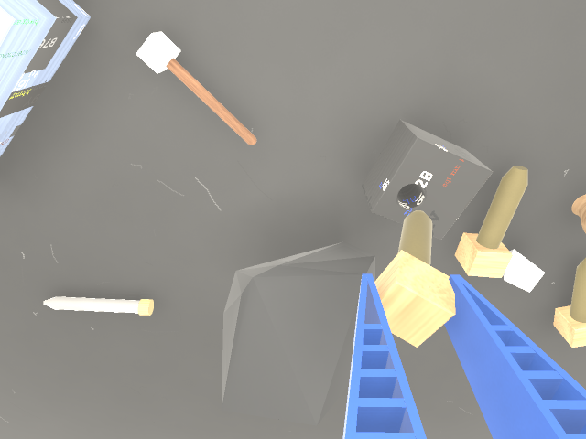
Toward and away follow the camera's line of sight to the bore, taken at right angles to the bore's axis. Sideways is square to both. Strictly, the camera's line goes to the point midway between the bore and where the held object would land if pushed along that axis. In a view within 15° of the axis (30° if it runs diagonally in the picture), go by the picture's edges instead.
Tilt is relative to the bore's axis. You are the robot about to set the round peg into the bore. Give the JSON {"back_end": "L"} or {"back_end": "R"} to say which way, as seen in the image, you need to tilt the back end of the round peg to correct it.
{"back_end": "R"}
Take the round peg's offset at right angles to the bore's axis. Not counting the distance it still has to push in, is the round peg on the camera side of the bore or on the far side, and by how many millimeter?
On the far side, 5.1 mm.
